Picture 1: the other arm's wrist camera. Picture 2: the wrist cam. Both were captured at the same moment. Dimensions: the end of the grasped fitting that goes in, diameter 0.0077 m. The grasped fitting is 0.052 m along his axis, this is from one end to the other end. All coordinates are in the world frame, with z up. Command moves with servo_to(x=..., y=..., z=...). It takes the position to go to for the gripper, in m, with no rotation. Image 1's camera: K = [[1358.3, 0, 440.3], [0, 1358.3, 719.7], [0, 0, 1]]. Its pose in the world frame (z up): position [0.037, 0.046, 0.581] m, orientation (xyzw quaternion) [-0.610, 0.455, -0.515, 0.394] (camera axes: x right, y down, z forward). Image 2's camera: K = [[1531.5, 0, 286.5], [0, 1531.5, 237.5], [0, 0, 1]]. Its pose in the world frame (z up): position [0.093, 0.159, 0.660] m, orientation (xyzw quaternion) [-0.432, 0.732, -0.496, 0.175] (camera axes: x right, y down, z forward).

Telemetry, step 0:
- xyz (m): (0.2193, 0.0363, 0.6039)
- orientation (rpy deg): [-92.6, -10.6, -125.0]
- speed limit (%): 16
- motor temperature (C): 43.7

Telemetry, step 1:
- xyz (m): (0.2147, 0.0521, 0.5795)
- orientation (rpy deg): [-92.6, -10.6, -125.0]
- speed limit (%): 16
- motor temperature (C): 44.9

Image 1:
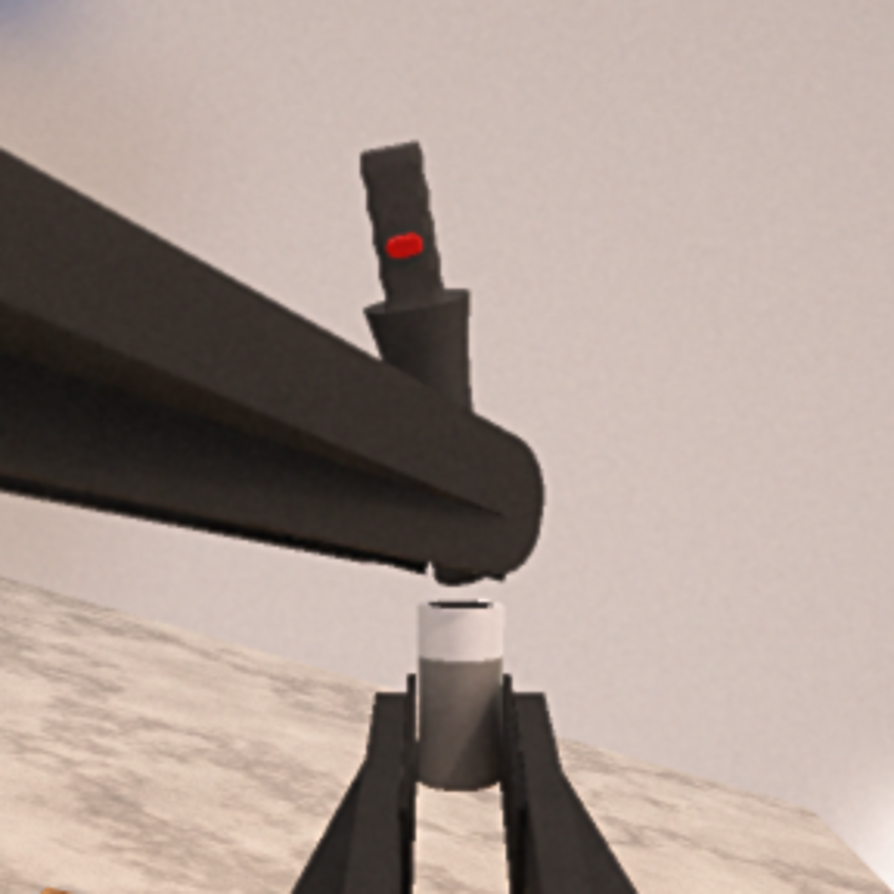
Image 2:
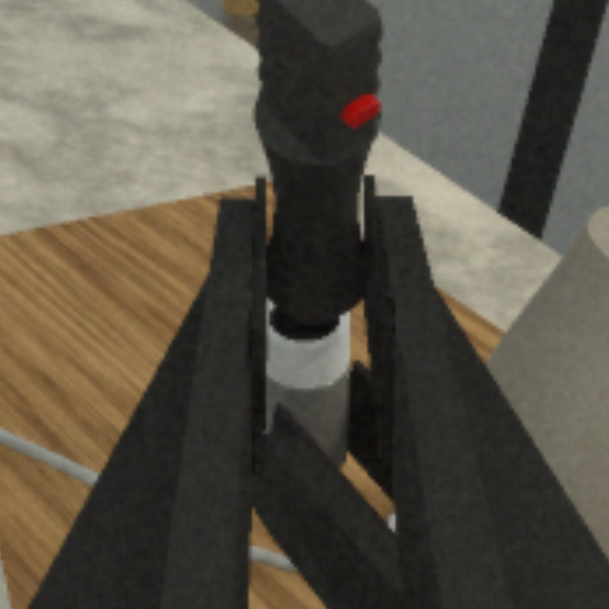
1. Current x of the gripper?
0.2147
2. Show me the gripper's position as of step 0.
(0.2193, 0.0363, 0.6039)
